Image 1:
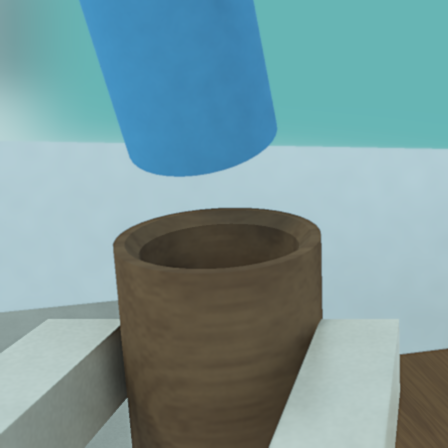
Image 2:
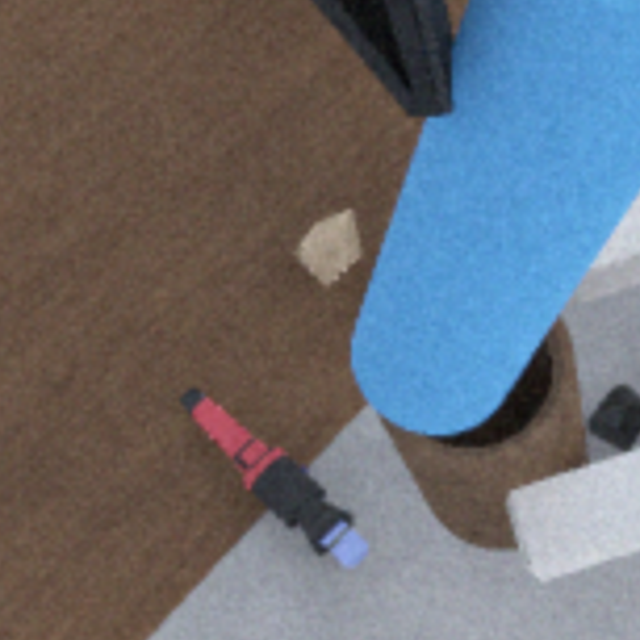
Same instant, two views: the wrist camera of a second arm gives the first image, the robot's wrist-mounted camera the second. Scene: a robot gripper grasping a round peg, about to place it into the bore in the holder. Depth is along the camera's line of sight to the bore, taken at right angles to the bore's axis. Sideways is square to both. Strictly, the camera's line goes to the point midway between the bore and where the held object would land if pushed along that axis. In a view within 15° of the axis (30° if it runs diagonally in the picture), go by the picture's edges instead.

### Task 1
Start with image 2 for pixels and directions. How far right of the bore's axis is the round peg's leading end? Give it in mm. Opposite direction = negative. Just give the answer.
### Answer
-5.0
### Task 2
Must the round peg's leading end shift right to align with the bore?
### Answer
Yes
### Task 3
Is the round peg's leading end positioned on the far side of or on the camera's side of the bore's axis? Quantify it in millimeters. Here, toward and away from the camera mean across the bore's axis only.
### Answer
Camera's side, 2.8 mm
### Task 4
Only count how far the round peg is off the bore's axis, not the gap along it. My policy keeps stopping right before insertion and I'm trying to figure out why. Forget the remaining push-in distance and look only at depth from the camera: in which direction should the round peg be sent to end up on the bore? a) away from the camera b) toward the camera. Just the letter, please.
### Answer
a
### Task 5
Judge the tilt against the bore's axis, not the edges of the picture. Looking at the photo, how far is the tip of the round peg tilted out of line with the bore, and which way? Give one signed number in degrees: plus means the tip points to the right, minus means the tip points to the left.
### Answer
-18°
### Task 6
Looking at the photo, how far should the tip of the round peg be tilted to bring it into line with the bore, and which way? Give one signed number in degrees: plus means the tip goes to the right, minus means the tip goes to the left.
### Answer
18°
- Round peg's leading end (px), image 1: (204, 137)
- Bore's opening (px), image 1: (220, 236)
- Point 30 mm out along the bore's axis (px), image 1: (210, 53)
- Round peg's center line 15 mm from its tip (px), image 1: (182, 53)
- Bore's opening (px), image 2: (470, 367)
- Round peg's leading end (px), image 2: (432, 356)
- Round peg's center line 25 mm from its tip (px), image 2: (466, 286)
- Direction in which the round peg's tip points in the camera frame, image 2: [-0.28, 0.36, 0.89]
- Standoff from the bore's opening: 15.7 mm
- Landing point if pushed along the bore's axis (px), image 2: (446, 393)
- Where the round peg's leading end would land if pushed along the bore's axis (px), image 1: (209, 226)
